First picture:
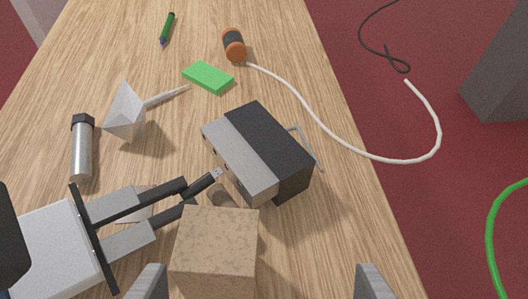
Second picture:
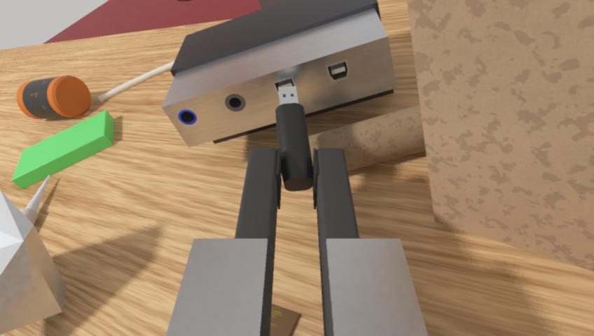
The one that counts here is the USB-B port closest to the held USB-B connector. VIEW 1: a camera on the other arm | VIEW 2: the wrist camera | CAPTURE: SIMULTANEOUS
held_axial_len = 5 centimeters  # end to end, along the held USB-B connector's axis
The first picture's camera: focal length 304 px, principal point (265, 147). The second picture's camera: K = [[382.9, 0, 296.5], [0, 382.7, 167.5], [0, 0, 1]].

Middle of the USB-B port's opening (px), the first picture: (226, 167)
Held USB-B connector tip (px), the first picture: (221, 169)
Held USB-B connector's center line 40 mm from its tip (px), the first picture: (190, 191)
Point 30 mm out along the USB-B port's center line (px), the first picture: (201, 179)
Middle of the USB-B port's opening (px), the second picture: (285, 87)
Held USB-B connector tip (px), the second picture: (287, 92)
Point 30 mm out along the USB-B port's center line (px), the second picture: (286, 124)
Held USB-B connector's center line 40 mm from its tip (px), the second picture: (296, 163)
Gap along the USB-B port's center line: 6.3 mm
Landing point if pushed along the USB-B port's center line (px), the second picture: (286, 85)
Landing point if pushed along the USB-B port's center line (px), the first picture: (226, 167)
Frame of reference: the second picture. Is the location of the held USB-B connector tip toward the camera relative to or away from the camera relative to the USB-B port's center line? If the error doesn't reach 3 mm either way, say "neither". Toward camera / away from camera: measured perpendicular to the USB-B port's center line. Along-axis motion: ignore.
neither
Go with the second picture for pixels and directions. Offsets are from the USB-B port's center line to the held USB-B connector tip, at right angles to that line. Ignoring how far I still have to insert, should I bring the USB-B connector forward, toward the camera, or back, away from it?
I should bring it back.
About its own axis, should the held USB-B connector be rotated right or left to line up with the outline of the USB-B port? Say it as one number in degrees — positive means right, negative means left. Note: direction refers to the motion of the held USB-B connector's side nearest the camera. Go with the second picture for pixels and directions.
-18
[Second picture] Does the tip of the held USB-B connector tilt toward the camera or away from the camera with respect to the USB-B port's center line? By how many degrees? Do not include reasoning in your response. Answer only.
Toward, 15°
